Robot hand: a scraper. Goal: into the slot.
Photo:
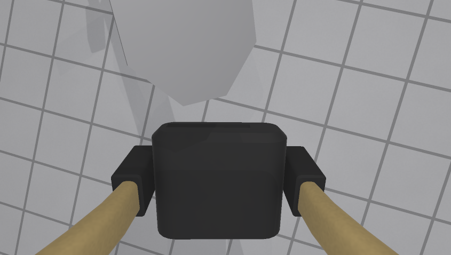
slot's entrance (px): (208, 125)
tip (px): (204, 100)
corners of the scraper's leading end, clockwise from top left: (181, 105), (224, 94), (226, 95), (183, 106)
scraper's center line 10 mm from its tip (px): (193, 39)
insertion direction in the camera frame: [-0.01, 0.96, 0.28]
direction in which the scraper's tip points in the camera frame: [0.15, 0.93, 0.34]
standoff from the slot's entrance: 12.1 mm
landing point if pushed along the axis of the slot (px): (205, 165)
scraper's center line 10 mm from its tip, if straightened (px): (204, 39)

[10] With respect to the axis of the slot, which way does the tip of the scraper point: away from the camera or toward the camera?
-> away

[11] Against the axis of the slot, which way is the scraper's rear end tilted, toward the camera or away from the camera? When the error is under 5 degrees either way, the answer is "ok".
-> ok

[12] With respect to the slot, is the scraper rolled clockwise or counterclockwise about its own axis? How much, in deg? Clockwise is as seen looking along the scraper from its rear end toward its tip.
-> counterclockwise, 22 degrees

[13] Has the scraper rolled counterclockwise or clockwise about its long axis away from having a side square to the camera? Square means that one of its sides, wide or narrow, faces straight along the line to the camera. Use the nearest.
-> counterclockwise

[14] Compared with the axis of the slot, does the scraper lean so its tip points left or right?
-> right

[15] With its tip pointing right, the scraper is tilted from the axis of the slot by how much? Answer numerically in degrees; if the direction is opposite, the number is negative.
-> +10

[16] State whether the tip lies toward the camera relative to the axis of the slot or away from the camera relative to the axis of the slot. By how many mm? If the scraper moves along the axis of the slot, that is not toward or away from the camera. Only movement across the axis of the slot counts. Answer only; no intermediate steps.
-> toward, 27.4 mm

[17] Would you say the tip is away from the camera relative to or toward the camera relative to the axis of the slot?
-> toward
